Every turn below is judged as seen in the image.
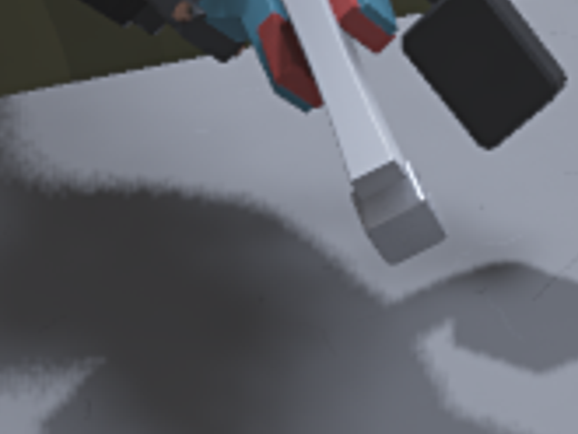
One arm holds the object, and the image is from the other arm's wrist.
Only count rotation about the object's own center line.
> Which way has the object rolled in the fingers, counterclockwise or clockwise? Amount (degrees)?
clockwise, 20°
